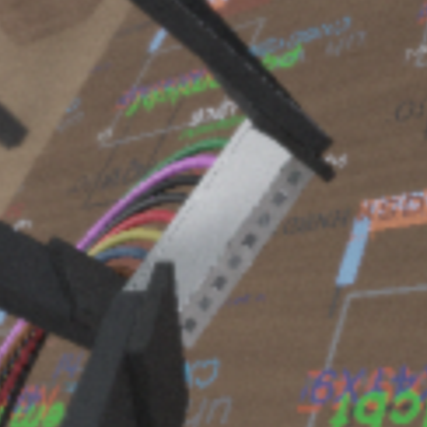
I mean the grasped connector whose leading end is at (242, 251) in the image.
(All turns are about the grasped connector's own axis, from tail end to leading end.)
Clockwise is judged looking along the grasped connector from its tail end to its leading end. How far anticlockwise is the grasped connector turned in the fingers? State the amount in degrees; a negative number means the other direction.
+1
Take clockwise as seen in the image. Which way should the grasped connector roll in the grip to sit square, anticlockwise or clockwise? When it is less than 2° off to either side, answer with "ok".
ok
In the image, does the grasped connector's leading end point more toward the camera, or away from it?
Toward
